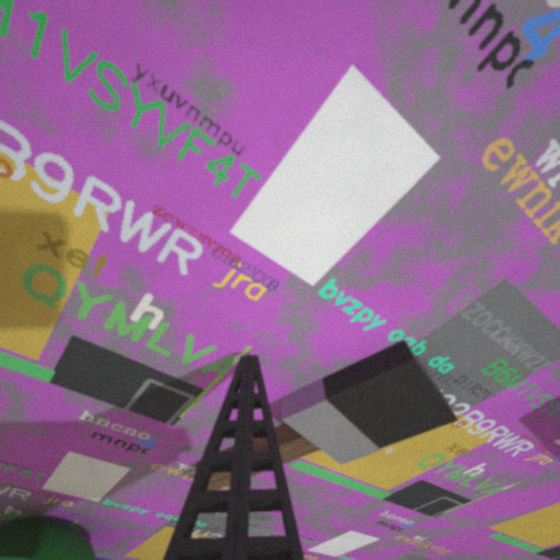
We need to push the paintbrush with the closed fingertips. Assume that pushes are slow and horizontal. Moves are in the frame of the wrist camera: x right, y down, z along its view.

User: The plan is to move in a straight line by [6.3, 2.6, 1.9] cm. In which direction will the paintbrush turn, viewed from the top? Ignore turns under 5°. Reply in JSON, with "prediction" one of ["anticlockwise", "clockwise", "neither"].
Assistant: {"prediction": "clockwise"}
